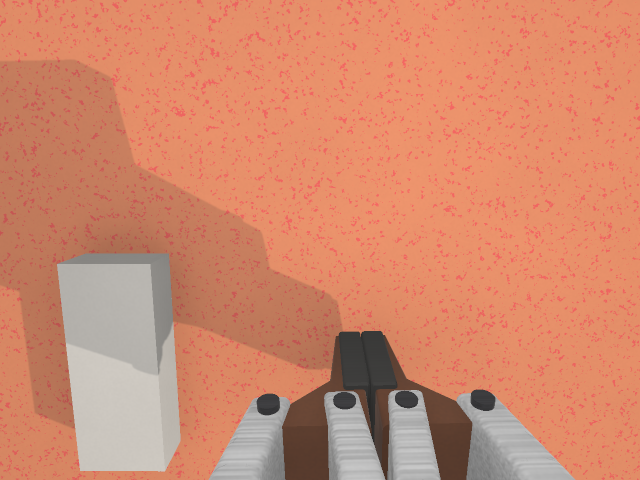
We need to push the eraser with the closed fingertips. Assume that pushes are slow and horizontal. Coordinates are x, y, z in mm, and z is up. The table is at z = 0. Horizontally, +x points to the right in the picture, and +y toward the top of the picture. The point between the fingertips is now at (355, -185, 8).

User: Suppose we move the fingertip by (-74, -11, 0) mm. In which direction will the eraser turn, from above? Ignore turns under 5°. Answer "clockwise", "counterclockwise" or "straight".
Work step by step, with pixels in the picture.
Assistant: The push goes from (360, 364) to (92, 401).
In the picture, it goes mostly left.
The center of mass is at (125, 361).
The push's line passes below the center of mass.
Pushing left, below the center of mass, turns it clockwise.
Answer: clockwise

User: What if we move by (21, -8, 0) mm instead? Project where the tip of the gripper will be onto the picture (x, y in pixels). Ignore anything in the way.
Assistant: (434, 389)

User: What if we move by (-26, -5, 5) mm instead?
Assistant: (262, 391)

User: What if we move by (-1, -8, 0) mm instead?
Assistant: (355, 390)

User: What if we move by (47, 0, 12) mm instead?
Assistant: (556, 386)
